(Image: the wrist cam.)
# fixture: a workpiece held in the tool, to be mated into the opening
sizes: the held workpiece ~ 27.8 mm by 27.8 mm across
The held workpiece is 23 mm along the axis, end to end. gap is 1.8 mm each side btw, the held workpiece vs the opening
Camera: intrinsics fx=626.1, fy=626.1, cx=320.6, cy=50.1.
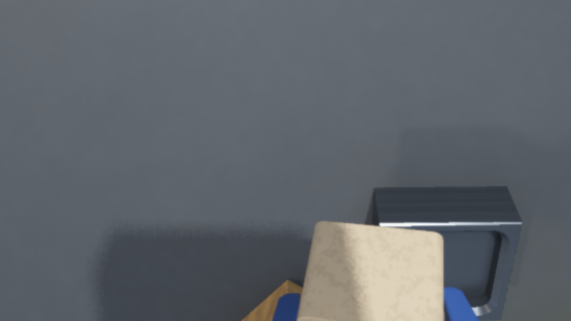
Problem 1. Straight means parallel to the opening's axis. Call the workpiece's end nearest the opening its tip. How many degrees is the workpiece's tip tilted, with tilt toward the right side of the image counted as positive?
12°
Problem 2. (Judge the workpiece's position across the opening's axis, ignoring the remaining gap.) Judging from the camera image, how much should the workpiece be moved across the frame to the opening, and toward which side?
16 mm toward the right
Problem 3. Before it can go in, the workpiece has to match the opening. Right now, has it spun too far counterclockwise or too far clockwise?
counterclockwise
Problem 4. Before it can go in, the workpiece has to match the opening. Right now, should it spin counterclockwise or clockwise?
clockwise
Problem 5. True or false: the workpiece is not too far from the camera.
True
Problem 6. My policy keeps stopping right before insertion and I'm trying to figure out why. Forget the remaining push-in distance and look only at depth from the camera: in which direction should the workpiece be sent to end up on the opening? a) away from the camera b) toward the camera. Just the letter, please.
a
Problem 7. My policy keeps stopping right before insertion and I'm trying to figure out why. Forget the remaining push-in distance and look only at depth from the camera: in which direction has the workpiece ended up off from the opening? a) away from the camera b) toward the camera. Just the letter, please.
b
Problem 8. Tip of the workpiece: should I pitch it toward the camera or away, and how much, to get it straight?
Away, 6°
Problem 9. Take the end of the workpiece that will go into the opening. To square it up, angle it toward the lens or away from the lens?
Away from the lens
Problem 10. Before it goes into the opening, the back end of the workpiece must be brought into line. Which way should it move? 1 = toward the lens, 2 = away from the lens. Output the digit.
1
